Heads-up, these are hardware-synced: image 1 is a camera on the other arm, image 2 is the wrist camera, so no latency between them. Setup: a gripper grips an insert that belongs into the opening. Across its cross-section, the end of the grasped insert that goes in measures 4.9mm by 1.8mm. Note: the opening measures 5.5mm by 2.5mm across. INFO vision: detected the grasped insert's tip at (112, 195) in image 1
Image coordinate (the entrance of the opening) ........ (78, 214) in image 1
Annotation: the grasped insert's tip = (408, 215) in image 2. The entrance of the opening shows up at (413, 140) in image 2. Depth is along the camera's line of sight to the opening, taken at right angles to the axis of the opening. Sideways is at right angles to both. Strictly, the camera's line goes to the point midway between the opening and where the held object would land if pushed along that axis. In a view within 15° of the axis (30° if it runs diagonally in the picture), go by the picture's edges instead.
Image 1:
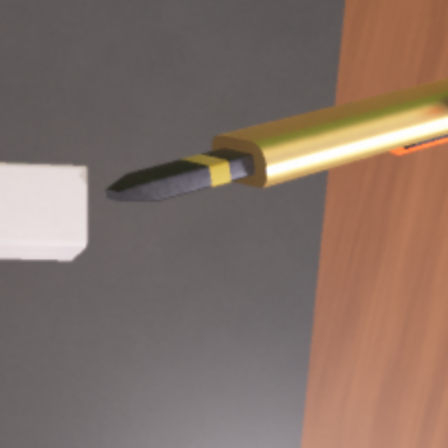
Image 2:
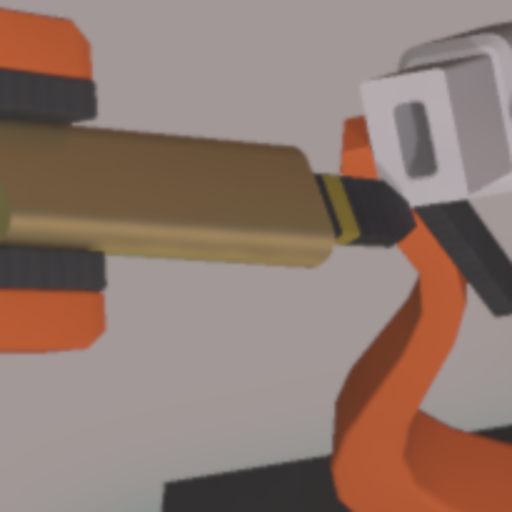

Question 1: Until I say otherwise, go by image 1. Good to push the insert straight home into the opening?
No. Swing the insert's back end 16° toward the bottom of the picture and 17° toward the viewer, pivoting on its tip. Twist it 19° clockwise, as seen from its back end. Shift the insert 0.17 cm toward the bottom of the picture and 0.50 cm away from the viewer. Then slide it straight in.
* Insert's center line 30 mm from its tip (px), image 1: (403, 116)
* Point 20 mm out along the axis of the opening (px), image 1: (308, 222)
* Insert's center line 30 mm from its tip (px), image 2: (113, 192)
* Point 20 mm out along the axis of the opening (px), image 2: (324, 177)
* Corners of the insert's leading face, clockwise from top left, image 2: (400, 204), (408, 199), (417, 226), (409, 231)
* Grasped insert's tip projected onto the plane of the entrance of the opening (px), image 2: (417, 211)
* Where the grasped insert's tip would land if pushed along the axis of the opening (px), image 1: (87, 194)
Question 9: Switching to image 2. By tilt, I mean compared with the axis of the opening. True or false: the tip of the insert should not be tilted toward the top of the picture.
False
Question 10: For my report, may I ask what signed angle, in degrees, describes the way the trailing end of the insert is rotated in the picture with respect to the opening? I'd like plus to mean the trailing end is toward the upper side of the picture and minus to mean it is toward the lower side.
+18°
